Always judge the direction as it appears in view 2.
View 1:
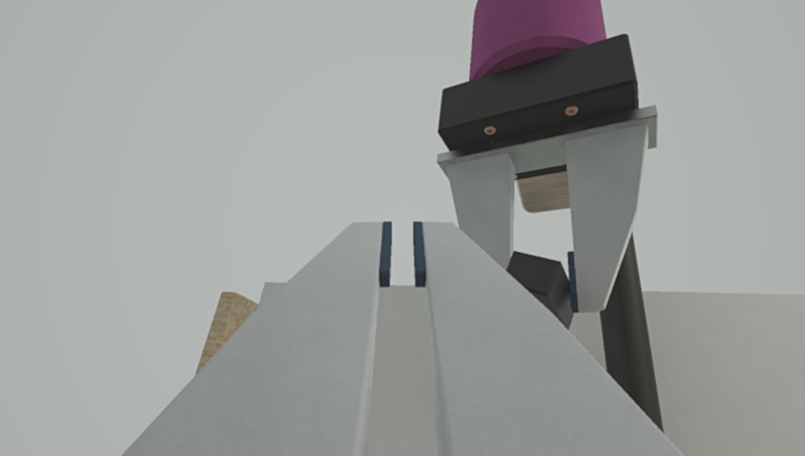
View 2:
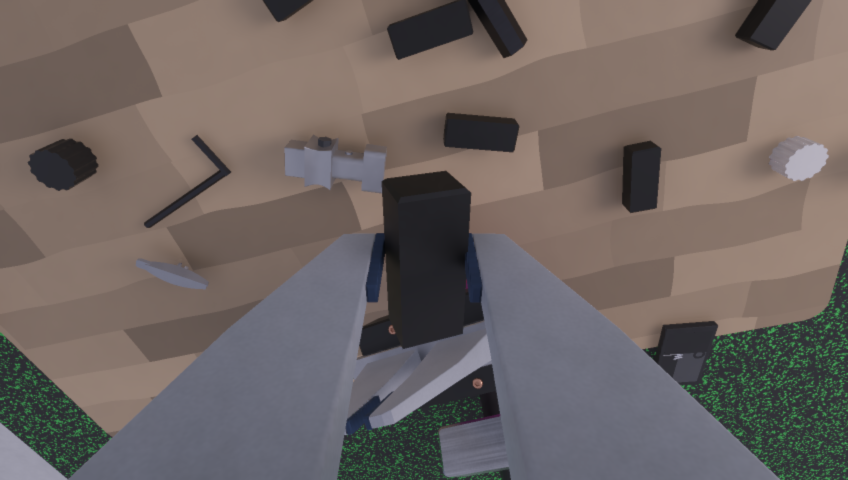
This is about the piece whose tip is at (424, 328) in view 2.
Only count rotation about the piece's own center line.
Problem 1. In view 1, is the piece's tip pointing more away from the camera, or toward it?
toward
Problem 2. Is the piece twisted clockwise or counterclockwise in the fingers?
counterclockwise
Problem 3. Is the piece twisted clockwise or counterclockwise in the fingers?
counterclockwise
